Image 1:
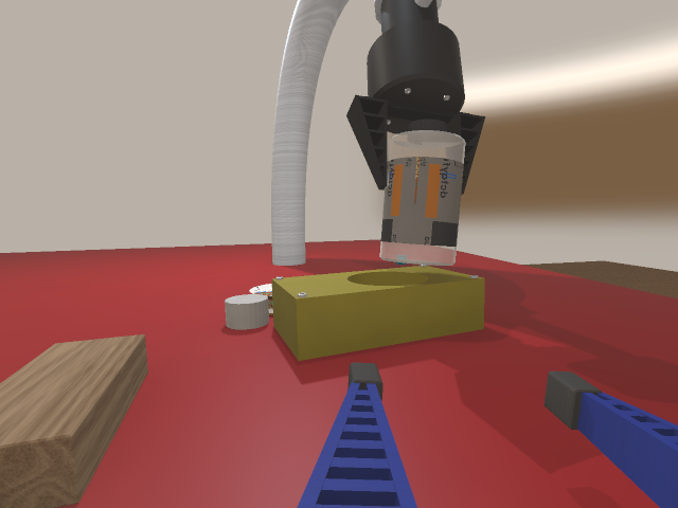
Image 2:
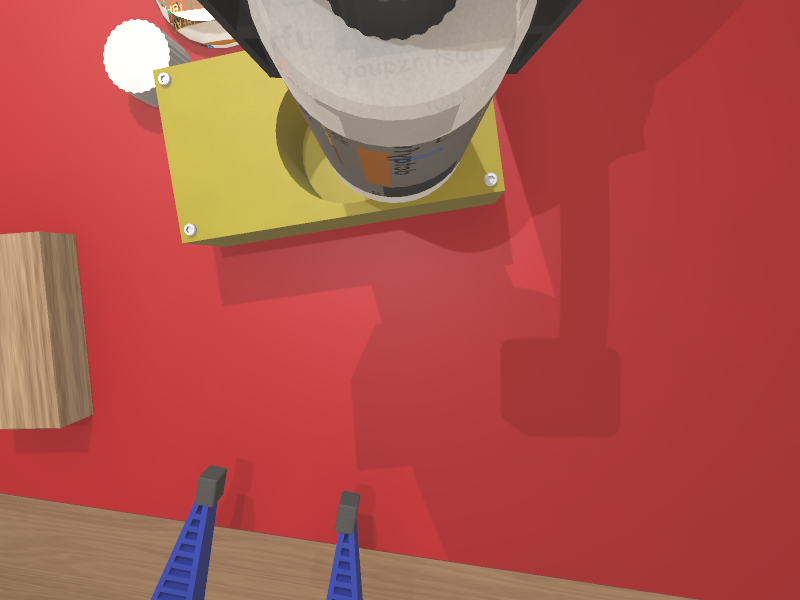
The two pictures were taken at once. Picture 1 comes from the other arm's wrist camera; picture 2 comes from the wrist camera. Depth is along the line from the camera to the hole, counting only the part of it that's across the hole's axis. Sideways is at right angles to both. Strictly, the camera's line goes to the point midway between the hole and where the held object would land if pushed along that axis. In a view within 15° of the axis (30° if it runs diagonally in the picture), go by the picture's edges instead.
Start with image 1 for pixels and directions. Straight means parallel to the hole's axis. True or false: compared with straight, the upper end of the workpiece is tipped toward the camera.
False

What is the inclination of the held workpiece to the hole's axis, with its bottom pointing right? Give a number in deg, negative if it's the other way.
-5

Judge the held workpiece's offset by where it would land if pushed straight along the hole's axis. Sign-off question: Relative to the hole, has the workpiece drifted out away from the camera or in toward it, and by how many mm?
Out away from the camera, 4.2 mm

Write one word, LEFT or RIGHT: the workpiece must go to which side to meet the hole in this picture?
LEFT

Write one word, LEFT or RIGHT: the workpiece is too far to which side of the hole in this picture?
RIGHT

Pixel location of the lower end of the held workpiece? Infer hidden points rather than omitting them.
(416, 261)

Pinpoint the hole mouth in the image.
(387, 277)

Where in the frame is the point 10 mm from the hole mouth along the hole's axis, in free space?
(386, 265)

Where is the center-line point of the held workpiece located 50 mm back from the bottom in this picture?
(421, 199)

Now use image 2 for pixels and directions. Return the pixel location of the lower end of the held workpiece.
(394, 131)

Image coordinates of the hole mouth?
(345, 130)

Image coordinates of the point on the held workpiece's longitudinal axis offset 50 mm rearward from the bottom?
(393, 75)

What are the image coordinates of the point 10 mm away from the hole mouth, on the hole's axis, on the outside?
(340, 122)

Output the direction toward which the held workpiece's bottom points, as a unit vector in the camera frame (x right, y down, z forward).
[0.00, -0.03, 1.00]

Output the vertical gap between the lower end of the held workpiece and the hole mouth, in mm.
12.4 mm

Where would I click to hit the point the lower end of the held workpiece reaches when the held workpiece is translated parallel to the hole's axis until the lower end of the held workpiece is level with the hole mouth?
(397, 140)

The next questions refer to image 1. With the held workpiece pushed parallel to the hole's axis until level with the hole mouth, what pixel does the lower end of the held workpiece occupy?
(416, 277)
